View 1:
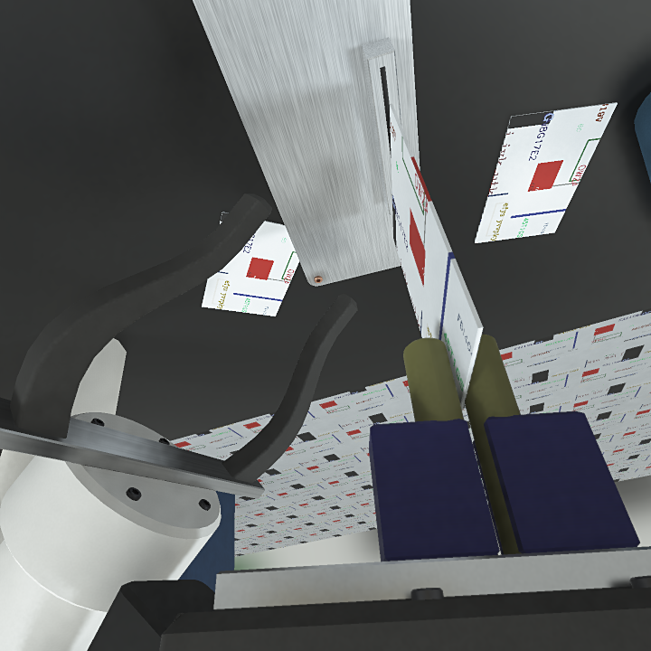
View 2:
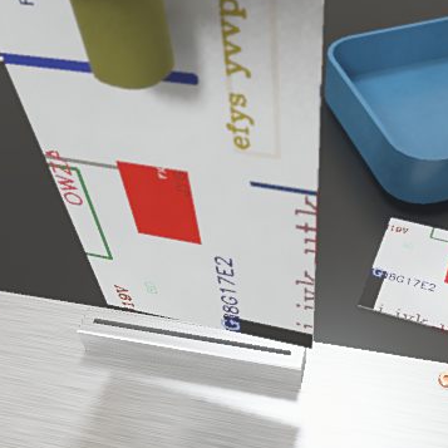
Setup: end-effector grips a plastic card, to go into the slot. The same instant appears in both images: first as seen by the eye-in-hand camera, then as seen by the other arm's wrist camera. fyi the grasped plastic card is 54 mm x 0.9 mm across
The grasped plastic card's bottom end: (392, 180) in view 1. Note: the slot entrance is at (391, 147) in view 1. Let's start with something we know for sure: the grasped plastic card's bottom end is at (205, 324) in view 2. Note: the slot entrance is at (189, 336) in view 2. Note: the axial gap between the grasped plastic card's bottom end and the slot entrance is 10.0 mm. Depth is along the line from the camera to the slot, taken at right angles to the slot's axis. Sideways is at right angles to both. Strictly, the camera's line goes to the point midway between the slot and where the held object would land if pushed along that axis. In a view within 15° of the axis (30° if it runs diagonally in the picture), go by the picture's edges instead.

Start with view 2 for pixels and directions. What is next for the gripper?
Turn the plastic card 5° anticlockwise, as seen from its back end. Move the plastic card 4.6 mm to the left and 4.7 mm further from the camera. Then push it straight in.
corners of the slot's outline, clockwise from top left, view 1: (380, 70), (385, 68), (400, 205), (396, 206)
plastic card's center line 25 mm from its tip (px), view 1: (408, 226)
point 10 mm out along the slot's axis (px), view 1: (397, 163)
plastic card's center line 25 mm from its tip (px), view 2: (190, 255)
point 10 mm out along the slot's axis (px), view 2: (184, 313)
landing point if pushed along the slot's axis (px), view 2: (209, 347)
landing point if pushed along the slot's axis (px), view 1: (387, 163)

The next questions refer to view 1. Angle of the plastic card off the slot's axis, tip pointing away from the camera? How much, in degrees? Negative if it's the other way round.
2

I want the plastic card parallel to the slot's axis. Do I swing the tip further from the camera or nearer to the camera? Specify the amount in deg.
2° nearer

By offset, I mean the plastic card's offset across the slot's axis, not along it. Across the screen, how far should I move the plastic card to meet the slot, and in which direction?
3.5 mm to the right

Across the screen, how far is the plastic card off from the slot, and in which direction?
3.5 mm to the left
